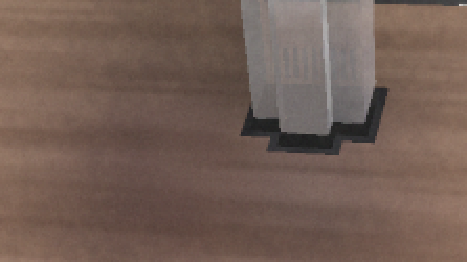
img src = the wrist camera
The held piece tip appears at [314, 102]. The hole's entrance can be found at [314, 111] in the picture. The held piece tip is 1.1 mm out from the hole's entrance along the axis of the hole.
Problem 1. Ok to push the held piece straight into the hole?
Yes. It's lined up and straight, so push it straight in.
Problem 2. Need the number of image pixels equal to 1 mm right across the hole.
9.6
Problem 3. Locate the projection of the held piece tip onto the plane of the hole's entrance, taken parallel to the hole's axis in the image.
[315, 111]
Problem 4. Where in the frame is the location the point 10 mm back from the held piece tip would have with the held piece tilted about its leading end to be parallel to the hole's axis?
[308, 12]
